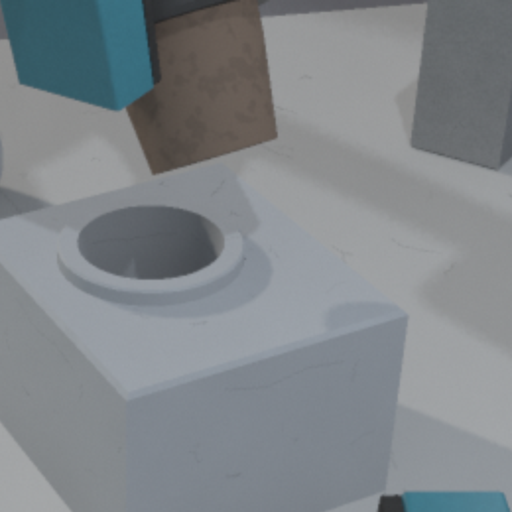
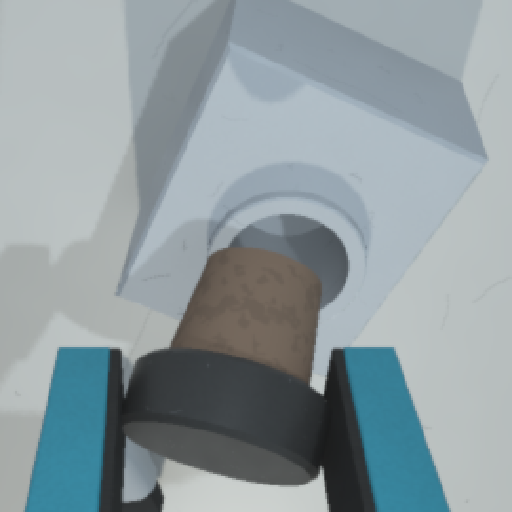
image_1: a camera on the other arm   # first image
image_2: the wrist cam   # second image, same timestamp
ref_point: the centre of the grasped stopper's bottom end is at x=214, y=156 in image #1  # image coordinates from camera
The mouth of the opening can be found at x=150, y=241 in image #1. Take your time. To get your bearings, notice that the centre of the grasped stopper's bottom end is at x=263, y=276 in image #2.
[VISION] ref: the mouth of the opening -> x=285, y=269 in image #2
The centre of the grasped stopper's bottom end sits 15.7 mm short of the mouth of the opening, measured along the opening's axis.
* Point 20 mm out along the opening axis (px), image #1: x=152, y=122
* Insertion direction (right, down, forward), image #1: [0.02, 0.76, 0.65]
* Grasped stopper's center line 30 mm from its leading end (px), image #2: x=216, y=448
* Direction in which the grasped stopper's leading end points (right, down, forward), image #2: [0.27, -0.92, 0.27]
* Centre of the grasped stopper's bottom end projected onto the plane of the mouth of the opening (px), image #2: x=267, y=226
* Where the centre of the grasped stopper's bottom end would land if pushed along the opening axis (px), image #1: x=211, y=249
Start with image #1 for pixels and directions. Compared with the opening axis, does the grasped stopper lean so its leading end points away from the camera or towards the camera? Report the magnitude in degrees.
Towards, 28.1°
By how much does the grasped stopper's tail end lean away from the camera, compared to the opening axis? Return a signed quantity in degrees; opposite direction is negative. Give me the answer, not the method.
28.1
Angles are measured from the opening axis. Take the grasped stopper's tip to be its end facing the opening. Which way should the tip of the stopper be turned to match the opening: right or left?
Left
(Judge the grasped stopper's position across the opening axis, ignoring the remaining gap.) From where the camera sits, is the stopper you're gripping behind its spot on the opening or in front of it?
In front
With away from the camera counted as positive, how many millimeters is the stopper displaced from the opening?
-2.2 mm
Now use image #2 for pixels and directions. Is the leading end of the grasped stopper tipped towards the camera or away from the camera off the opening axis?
Towards
